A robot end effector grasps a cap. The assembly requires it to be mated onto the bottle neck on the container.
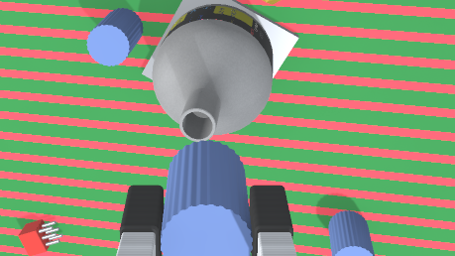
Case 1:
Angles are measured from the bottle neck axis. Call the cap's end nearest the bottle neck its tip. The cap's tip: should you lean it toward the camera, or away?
toward
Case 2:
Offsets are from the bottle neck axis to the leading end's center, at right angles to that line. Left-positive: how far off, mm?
-7 mm
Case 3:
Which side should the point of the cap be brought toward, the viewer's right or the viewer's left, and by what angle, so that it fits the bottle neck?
The viewer's right, 7°
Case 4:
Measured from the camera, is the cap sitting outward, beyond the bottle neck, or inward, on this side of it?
Inward
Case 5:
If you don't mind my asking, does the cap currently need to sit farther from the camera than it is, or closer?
farther
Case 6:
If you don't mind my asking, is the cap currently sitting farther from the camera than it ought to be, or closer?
closer
